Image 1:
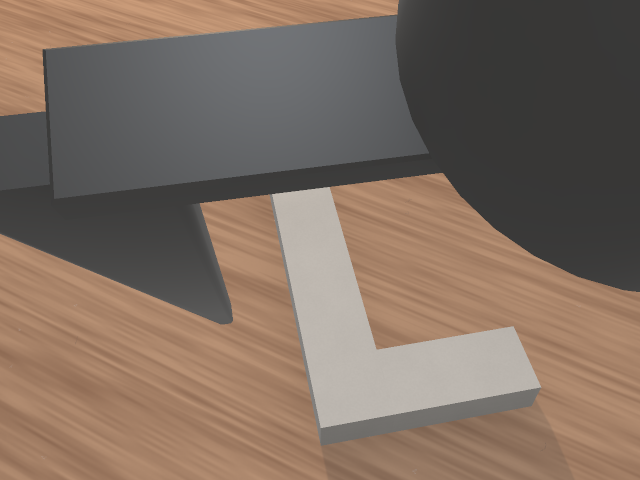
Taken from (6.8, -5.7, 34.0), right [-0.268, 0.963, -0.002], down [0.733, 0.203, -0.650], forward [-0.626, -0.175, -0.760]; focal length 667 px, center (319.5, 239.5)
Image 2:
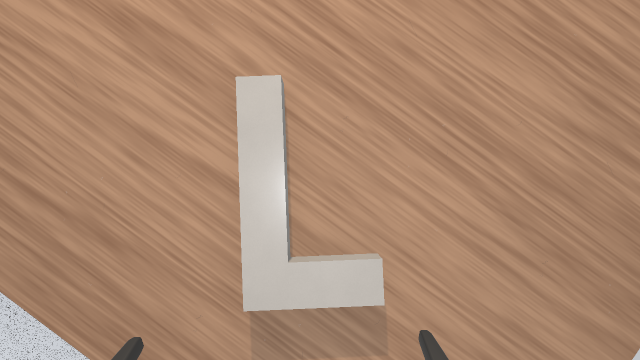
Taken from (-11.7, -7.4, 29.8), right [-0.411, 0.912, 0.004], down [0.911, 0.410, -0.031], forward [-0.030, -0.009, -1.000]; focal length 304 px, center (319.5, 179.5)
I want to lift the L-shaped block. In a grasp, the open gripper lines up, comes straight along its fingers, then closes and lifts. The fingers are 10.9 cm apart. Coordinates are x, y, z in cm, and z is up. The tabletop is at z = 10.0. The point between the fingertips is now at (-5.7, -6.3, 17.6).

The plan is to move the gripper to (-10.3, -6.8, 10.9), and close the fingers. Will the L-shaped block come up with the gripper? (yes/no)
yes

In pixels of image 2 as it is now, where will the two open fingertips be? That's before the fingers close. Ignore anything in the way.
(230, 214) and (406, 210)

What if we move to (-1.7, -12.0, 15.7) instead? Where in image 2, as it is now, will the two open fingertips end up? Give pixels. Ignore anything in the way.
(14, 350) and (255, 344)
